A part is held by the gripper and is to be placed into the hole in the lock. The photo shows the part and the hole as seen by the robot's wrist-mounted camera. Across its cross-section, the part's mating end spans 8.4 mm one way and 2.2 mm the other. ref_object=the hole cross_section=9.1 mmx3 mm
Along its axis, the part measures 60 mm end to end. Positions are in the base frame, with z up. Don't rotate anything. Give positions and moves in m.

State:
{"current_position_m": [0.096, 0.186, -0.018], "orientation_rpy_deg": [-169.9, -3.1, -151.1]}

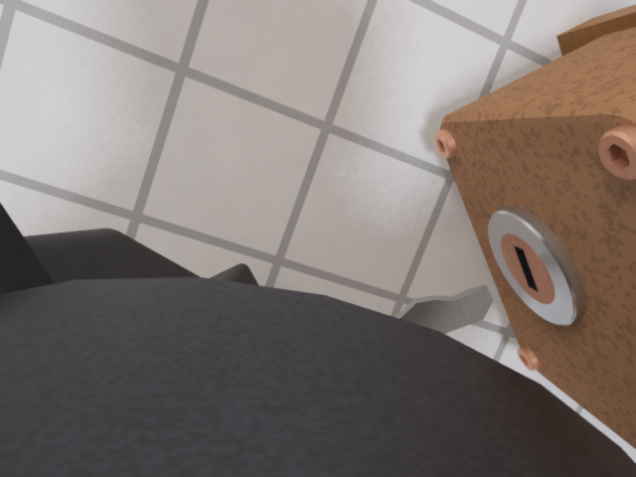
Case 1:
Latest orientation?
[-169.9, -3.1, -151.1]
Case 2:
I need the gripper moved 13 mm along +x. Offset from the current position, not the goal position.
[0.013, 0.000, 0.000]
